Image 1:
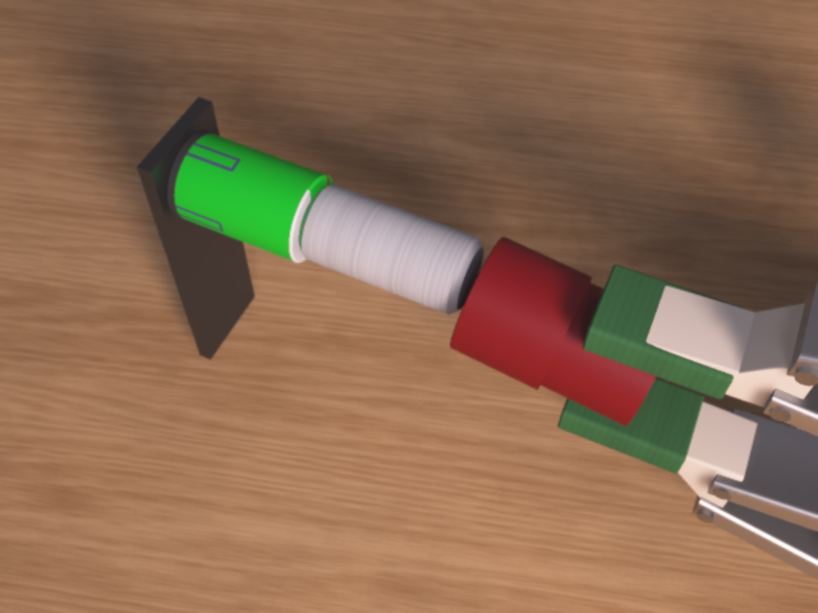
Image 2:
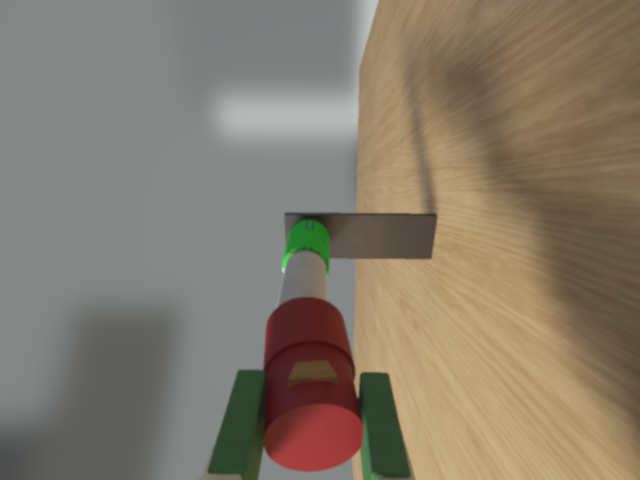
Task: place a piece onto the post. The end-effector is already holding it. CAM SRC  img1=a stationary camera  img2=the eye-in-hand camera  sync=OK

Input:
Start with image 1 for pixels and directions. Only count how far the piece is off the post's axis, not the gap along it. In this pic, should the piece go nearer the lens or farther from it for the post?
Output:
Nearer
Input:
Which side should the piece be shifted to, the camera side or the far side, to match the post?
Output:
The camera side, 1.0 mm.
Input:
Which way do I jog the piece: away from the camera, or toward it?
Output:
toward
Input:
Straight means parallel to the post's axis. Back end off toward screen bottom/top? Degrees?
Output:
Toward screen bottom, 4°
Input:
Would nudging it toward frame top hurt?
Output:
No
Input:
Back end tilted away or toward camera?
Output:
away
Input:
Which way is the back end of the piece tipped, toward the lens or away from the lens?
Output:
Away from the lens
